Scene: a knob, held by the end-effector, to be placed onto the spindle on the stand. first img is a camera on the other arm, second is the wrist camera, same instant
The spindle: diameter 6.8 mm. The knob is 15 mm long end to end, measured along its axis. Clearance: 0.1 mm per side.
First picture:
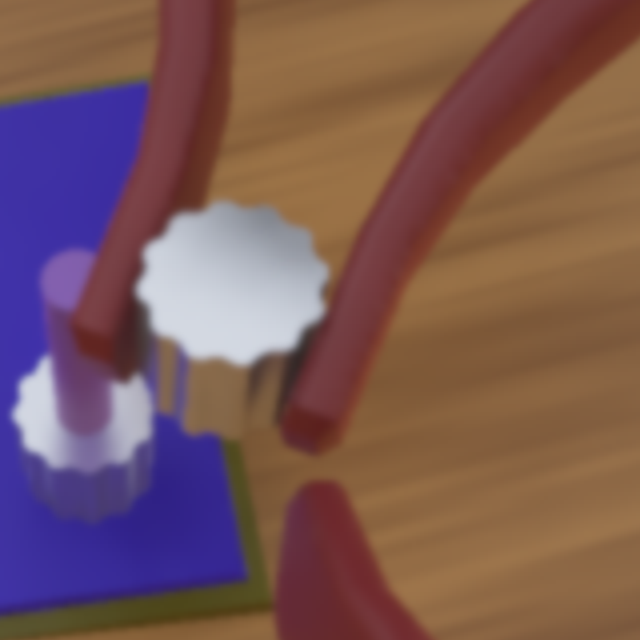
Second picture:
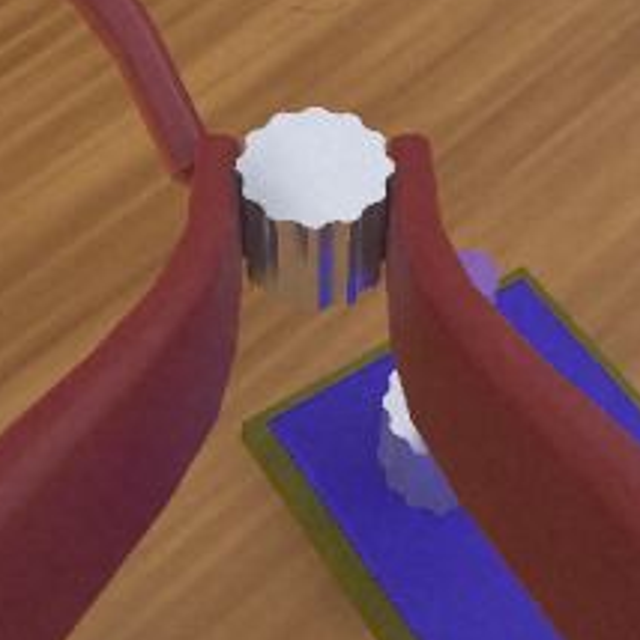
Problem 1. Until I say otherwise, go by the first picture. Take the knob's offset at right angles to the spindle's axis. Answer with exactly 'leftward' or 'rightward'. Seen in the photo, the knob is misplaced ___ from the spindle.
rightward
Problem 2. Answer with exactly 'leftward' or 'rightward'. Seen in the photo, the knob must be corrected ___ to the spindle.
leftward
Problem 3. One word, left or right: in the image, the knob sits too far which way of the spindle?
right
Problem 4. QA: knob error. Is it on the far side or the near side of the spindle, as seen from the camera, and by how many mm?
Near side, 9.1 mm
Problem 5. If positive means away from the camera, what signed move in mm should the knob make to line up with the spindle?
+9.1 mm
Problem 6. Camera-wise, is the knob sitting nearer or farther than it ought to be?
nearer
